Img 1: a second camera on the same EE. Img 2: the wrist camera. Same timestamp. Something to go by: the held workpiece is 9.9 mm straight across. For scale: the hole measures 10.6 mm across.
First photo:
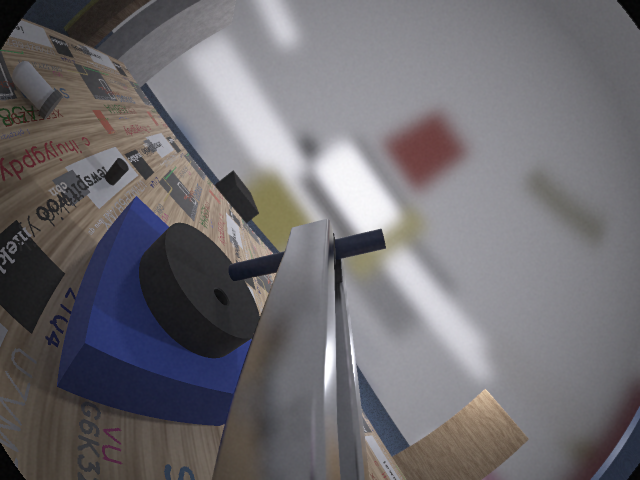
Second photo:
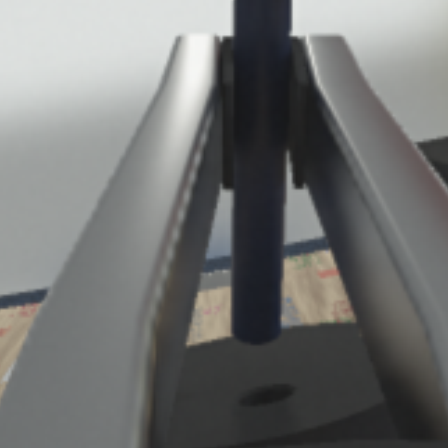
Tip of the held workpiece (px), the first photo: (233, 272)
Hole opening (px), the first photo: (221, 296)
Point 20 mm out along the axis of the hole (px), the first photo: (249, 274)
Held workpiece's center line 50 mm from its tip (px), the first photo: (318, 253)
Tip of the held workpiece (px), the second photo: (255, 329)
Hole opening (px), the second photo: (264, 394)
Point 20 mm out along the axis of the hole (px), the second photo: (245, 292)
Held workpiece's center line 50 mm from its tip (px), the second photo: (260, 98)
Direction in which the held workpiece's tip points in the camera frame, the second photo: [0.00, 0.91, 0.41]
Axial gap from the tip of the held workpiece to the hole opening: 9.7 mm
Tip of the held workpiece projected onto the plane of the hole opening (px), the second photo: (264, 375)
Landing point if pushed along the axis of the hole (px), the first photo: (221, 282)
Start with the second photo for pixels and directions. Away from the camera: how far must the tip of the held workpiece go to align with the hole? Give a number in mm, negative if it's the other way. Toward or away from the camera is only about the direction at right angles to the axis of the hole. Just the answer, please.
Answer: -13.0
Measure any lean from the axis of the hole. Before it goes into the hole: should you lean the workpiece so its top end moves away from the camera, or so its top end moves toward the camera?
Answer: away
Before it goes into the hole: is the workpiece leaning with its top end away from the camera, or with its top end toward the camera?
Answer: toward
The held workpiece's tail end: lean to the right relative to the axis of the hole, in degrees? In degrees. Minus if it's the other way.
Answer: +9.6
